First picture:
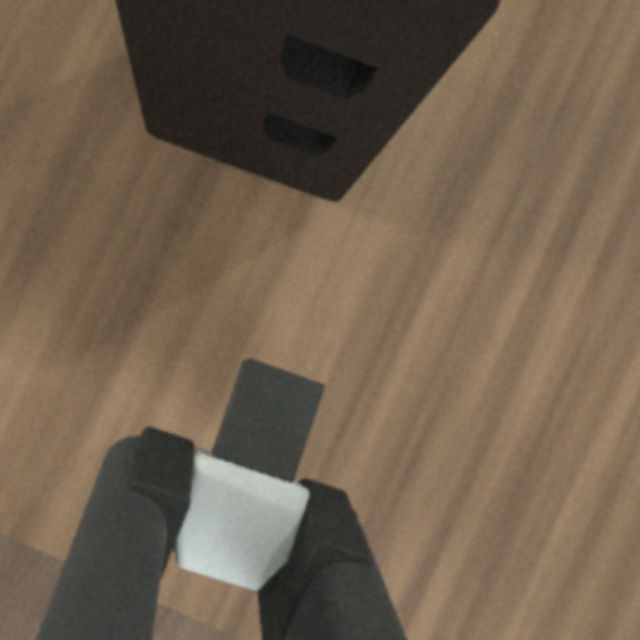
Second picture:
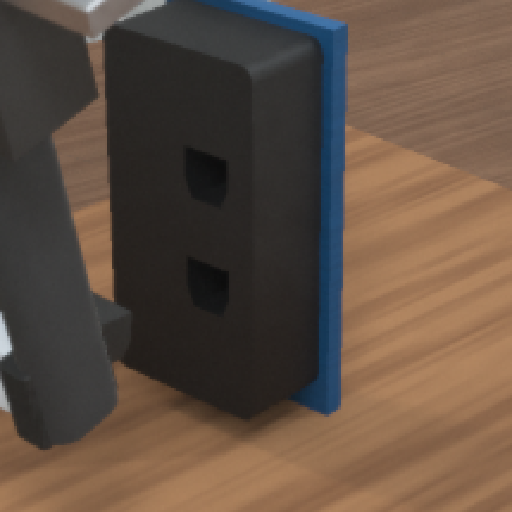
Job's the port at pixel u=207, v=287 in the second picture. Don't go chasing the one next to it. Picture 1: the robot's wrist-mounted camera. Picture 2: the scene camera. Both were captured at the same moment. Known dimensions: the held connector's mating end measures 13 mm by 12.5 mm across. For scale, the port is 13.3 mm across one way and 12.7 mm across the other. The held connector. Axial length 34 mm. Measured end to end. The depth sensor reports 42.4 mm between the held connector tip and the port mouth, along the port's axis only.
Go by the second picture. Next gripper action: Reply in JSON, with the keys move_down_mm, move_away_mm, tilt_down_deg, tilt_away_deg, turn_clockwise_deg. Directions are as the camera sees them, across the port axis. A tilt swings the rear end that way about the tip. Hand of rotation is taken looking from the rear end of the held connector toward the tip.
{"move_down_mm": 2.5, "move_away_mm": 14.4, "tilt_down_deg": 3, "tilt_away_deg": 2, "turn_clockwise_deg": -5}
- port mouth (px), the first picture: (297, 136)
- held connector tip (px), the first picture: (280, 372)
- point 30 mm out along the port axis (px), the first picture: (244, 290)
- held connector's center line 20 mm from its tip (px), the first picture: (241, 486)
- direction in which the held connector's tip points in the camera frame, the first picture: [0.32, -0.94, 0.08]
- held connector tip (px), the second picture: (109, 325)
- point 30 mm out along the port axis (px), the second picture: (118, 333)
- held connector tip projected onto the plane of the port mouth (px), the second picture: (238, 259)
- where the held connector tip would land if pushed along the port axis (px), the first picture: (361, 136)
